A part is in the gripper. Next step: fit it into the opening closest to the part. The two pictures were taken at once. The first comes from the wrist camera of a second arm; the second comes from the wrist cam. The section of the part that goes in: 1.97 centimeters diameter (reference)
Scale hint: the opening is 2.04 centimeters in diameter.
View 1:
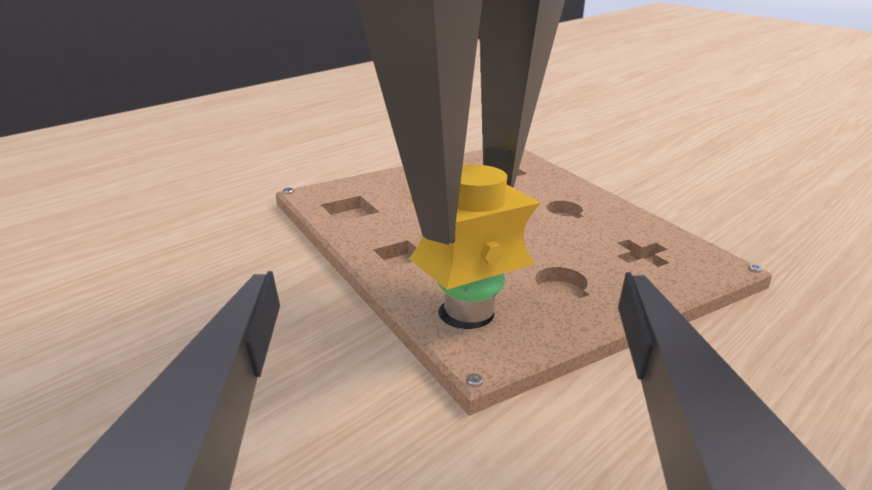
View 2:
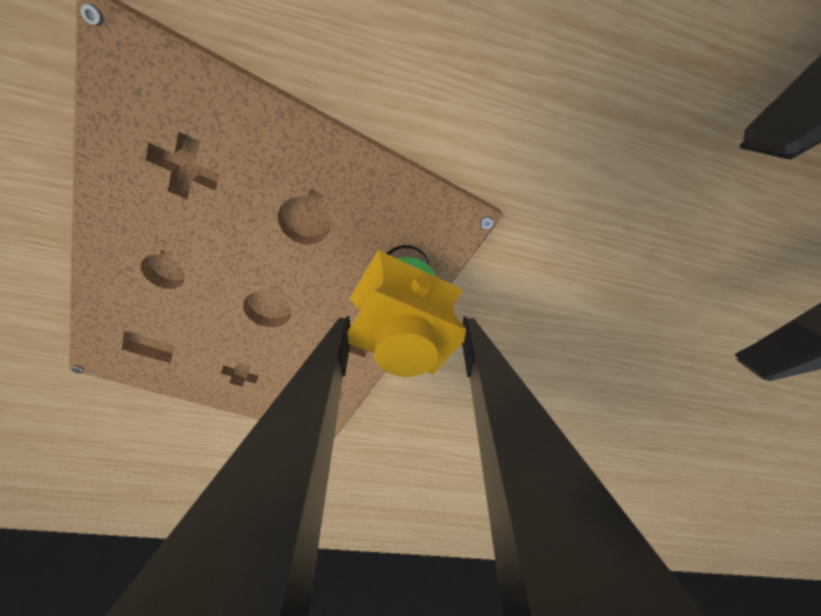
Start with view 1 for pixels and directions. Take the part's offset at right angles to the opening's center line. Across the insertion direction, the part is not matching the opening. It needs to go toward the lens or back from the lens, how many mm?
Back from the lens, 1.2 mm.

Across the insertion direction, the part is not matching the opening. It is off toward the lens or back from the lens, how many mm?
Toward the lens, 1.2 mm.

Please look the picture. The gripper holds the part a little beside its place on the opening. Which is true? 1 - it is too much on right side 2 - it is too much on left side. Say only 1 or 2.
1

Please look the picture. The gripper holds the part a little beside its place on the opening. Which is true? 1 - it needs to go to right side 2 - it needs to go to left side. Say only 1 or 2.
2

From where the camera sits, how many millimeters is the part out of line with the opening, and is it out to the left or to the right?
1.2 mm, to the right

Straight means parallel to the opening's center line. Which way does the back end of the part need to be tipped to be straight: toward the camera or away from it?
The back end needs to be tipped toward the camera.

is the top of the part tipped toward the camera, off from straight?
no

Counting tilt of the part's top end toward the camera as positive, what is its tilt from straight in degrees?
-3°
